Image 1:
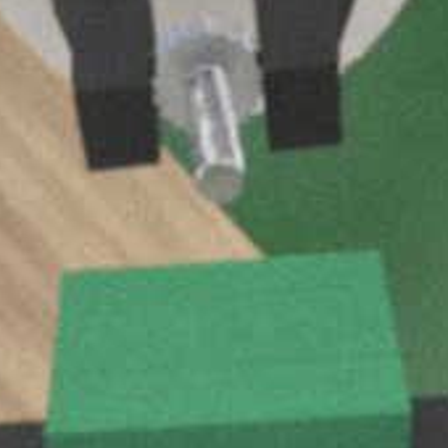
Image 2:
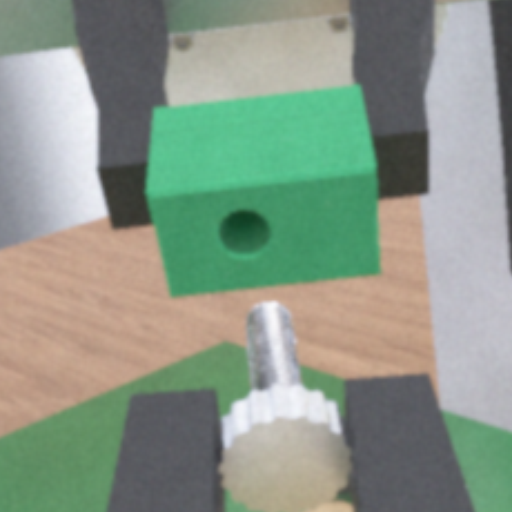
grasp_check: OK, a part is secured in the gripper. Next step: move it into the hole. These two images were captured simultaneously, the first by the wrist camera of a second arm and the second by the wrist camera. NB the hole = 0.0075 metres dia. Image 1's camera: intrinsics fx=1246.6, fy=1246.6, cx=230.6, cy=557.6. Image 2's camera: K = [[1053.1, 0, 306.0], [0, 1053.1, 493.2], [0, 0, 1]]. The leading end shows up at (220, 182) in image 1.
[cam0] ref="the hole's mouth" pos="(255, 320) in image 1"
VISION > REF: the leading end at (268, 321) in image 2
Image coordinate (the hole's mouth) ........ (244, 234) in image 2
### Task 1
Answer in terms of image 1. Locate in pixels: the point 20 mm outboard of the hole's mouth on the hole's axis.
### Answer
(247, 217)
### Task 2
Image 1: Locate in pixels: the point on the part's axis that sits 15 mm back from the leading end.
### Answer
(211, 115)
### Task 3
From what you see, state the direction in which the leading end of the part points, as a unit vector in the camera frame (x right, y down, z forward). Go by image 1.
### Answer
[0.08, 0.75, -0.65]
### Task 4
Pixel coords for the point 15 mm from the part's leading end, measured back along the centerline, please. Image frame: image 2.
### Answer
(277, 395)
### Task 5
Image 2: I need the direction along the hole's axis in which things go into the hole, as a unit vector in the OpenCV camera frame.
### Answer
[-0.06, -0.72, 0.69]
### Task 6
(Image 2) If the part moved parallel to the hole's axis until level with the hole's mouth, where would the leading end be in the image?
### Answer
(263, 218)
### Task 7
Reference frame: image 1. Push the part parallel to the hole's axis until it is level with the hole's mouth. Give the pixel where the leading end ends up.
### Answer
(226, 303)
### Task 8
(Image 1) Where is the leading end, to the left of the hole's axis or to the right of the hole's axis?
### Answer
Left
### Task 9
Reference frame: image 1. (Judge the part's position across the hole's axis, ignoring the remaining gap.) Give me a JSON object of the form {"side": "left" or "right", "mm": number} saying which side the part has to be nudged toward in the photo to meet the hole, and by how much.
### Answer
{"side": "right", "mm": 3}
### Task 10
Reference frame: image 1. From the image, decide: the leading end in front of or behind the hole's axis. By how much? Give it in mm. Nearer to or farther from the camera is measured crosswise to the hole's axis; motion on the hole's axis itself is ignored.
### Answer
2 mm in front
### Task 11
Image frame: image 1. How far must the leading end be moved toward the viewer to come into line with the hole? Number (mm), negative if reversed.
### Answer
-2
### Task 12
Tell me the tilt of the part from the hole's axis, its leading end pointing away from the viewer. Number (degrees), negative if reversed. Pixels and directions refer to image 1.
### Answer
2
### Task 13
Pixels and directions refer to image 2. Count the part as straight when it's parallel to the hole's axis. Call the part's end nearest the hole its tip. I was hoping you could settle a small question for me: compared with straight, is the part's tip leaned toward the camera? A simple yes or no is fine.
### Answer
No
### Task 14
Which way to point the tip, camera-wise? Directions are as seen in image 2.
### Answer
Toward the camera.
